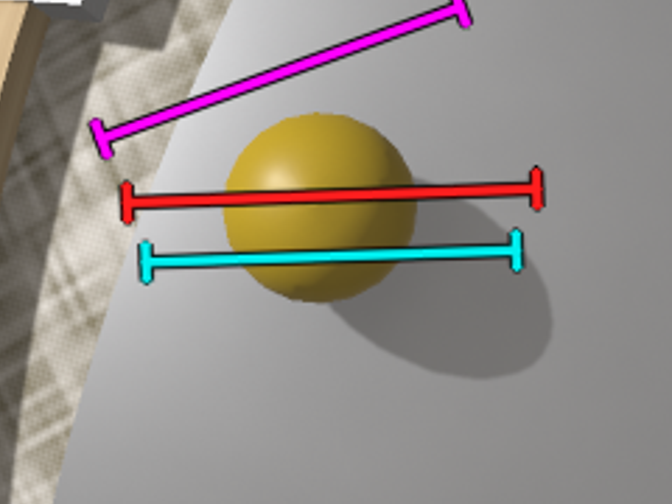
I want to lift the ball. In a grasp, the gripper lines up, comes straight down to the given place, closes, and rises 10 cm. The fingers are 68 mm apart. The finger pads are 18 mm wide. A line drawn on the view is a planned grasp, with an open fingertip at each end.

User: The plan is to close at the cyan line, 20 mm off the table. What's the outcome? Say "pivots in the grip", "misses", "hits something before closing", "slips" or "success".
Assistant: success
